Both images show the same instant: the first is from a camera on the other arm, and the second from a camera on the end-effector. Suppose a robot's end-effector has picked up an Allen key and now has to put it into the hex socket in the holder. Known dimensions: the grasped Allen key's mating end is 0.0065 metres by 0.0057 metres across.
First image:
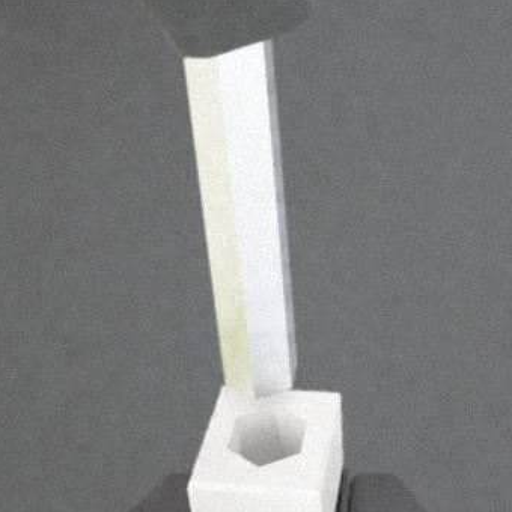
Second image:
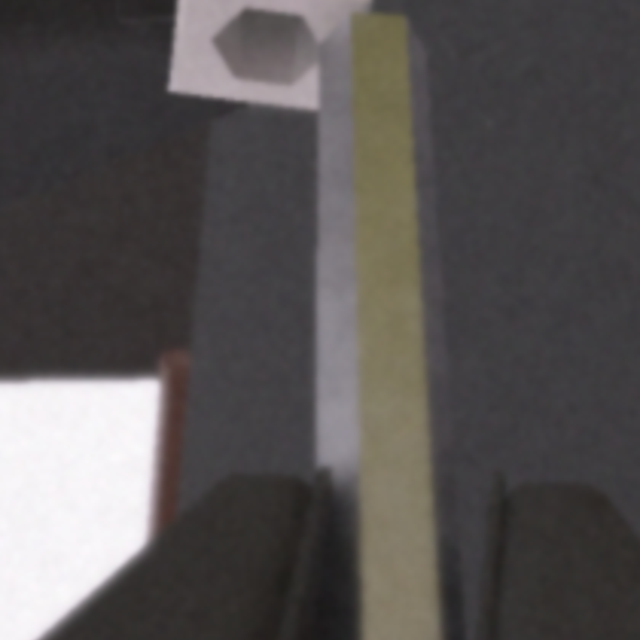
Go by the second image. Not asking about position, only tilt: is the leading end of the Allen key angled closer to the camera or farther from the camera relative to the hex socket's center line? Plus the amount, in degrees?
1° farther
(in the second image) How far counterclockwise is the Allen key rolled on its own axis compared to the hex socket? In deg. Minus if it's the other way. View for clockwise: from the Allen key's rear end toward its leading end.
1
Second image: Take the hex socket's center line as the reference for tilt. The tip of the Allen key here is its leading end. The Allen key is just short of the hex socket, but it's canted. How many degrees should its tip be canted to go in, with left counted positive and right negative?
-4°
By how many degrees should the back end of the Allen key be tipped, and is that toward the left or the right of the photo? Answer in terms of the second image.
4°, toward the left.
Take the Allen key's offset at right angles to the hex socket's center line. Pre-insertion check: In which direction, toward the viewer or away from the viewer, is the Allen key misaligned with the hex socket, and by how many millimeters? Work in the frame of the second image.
Toward the viewer, 1.4 mm
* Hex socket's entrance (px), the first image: (267, 434)
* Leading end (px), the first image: (262, 378)
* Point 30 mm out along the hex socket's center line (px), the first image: (232, 93)
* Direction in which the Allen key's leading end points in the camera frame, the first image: [0.03, 0.88, 0.47]
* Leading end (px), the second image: (372, 44)
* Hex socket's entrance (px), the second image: (268, 47)
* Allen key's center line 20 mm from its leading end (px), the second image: (380, 303)
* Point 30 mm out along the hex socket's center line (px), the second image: (210, 473)
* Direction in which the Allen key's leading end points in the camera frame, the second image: [-0.10, -0.64, 0.76]
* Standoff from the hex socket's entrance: 0.3 mm
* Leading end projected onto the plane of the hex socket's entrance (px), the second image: (372, 41)
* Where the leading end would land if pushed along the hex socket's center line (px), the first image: (262, 381)
